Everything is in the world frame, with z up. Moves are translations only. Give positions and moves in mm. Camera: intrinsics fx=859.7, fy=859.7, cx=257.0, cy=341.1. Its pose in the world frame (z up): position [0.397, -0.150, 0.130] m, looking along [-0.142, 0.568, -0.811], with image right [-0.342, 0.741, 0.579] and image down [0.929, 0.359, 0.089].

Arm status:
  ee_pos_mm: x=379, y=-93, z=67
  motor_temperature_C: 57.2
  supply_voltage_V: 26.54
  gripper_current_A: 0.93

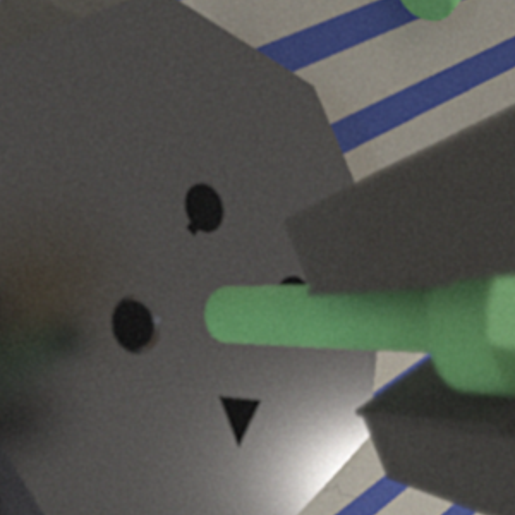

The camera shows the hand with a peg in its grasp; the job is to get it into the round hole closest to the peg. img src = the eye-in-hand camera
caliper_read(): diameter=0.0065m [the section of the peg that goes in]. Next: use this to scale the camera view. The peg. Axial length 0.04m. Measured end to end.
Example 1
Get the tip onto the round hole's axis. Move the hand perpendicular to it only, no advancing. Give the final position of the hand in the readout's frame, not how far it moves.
x=379, y=-94, z=67
